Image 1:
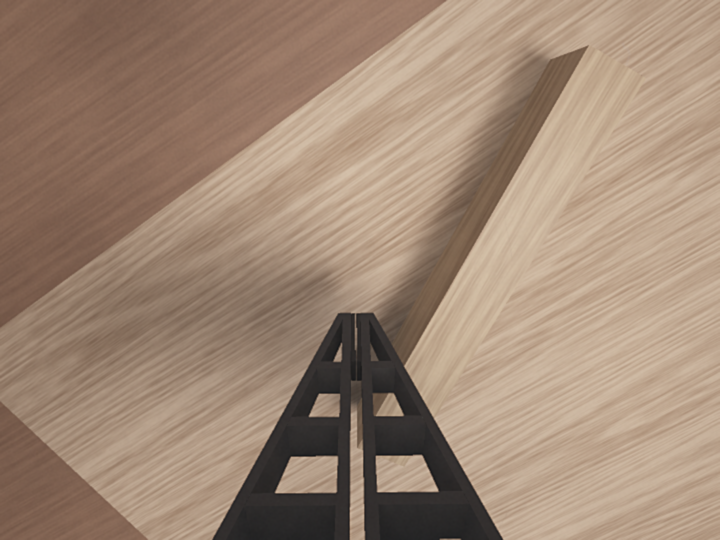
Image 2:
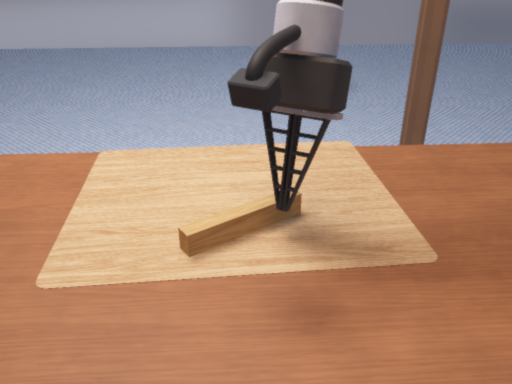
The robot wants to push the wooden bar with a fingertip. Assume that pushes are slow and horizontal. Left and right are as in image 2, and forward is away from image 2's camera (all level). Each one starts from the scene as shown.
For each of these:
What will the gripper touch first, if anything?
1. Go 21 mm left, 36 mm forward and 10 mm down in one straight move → The wooden bar
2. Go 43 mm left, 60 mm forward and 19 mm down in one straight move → The wooden bar
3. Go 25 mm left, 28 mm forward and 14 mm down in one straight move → The wooden bar
